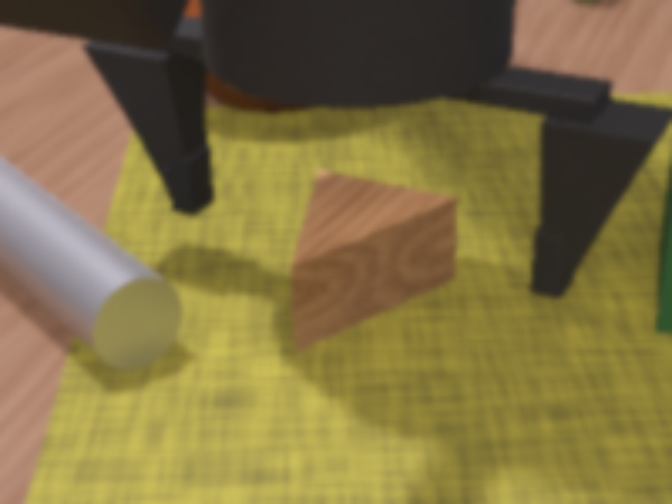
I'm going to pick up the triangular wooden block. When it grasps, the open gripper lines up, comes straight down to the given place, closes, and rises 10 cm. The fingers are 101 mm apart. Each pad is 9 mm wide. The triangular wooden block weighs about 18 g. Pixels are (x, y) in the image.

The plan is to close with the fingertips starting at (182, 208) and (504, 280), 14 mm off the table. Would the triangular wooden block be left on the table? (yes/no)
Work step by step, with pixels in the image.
Way in: clear.
The fingers overlap it by 12 mm from their tips.
Width at the pads: 32 mm
Once gripped, the pads press on it about 20° from head-on.
Weight: about 18 g
Center of mass: (357, 250), 0 mm horizontally from the middle of where it's gripped
The pads can hold that.
Answer: no
